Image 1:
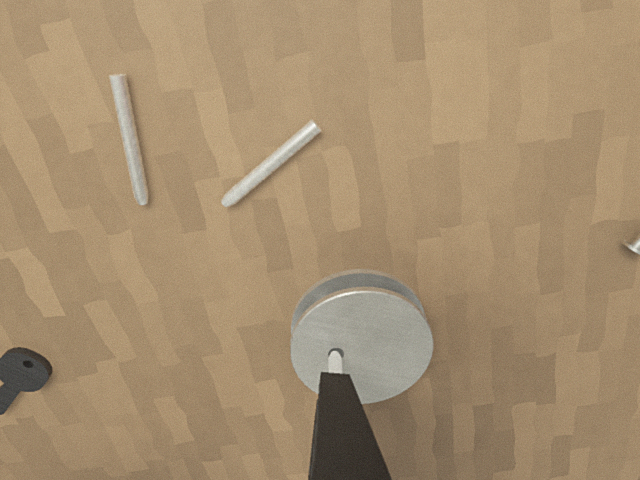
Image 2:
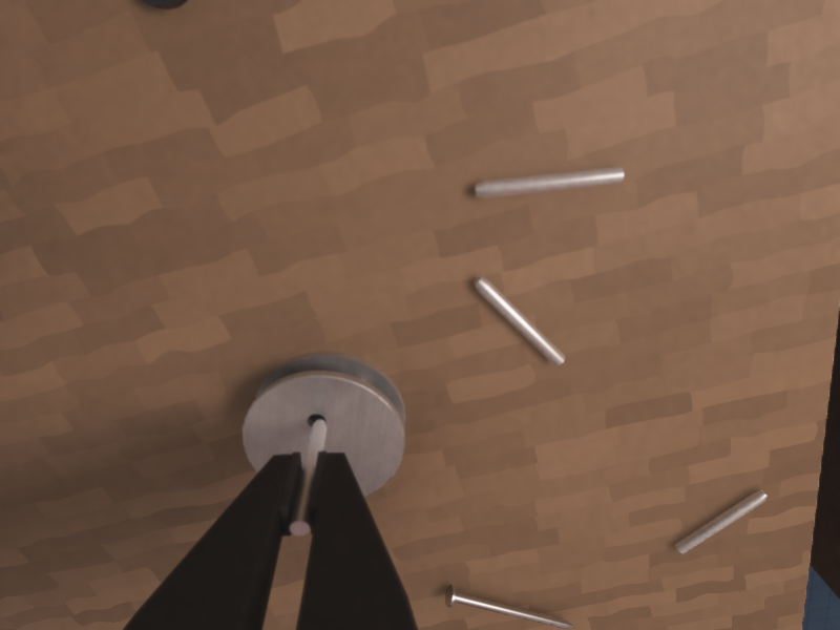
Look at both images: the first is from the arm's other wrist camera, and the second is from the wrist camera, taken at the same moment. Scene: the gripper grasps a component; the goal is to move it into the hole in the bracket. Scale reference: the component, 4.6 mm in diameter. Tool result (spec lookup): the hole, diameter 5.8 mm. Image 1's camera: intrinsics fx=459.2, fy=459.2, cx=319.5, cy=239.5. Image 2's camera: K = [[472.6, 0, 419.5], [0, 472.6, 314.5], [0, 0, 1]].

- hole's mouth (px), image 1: (336, 354)
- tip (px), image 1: (334, 354)
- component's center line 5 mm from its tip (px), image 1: (335, 363)
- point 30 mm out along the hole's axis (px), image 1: (341, 420)
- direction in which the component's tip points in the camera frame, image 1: [0.00, -0.40, 0.92]
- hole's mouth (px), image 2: (316, 421)
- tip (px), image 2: (320, 423)
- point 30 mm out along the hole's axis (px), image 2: (295, 495)
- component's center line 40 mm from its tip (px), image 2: (299, 528)
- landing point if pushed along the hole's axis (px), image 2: (321, 419)
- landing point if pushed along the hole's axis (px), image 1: (334, 350)

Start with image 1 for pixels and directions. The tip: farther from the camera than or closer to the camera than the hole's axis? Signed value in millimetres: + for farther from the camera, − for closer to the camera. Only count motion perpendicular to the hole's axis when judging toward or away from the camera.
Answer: -1.6
